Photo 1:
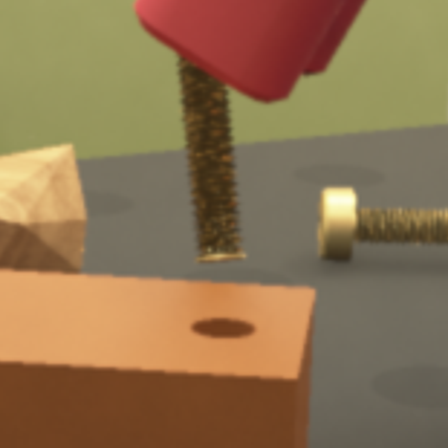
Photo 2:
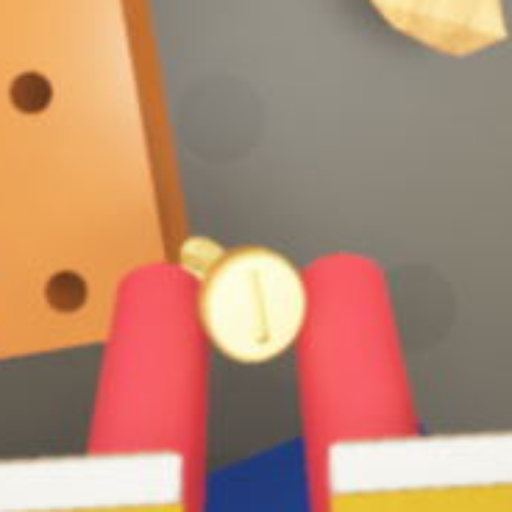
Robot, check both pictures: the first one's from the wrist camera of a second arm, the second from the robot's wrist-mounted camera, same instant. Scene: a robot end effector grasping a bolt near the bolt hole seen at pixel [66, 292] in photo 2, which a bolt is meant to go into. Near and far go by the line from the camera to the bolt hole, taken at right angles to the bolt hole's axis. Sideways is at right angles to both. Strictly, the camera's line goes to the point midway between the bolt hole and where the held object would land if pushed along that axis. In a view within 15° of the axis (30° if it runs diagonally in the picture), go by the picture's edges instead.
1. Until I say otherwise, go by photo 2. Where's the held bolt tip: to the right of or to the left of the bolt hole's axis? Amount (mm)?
16.1 mm right
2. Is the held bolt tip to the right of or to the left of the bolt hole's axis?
Right
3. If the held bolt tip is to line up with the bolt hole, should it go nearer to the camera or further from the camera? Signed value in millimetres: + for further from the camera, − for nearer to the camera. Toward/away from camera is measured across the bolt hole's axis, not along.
15.1
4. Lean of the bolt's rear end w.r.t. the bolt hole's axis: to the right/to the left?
Right
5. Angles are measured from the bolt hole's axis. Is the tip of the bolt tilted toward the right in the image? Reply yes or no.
no
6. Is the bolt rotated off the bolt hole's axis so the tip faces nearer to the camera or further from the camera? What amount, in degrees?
18.1° further
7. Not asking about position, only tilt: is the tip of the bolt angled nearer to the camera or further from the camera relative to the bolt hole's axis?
Further
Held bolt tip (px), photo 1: (220, 260)
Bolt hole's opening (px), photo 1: (223, 328)
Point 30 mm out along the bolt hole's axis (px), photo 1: (232, 40)
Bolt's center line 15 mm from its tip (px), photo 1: (208, 129)
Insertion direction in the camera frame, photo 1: [-0.04, 0.92, 0.38]
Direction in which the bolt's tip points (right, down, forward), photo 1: [0.09, 0.99, 0.07]
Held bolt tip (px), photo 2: (198, 256)
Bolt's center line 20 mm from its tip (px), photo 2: (225, 279)
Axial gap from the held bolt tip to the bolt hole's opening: 1.0 mm
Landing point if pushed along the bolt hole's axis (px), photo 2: (199, 253)
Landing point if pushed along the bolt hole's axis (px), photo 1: (220, 269)
